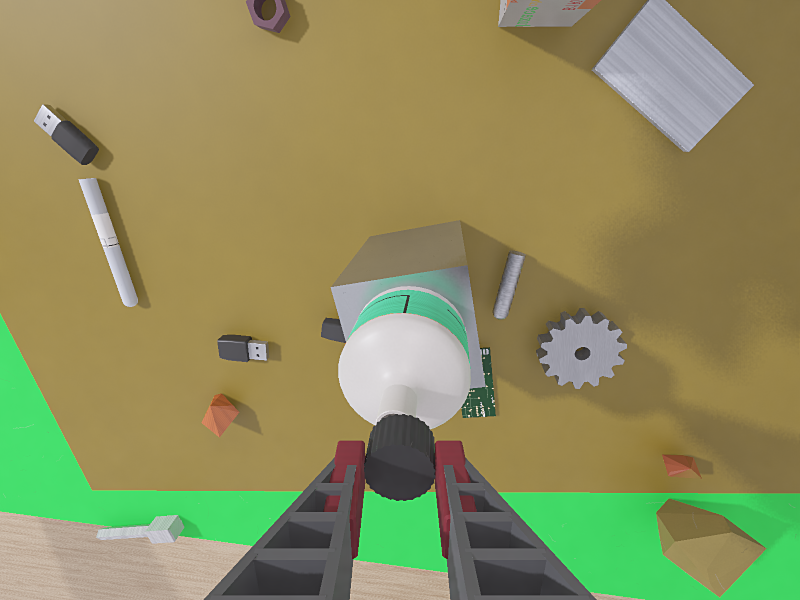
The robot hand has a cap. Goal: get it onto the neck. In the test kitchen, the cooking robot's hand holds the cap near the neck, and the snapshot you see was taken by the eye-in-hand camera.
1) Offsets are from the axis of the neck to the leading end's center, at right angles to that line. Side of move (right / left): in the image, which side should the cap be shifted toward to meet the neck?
Left
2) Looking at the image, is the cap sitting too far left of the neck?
No
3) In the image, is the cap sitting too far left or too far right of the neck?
Right
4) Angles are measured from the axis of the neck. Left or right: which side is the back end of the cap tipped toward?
Right
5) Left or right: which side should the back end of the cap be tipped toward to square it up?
Left
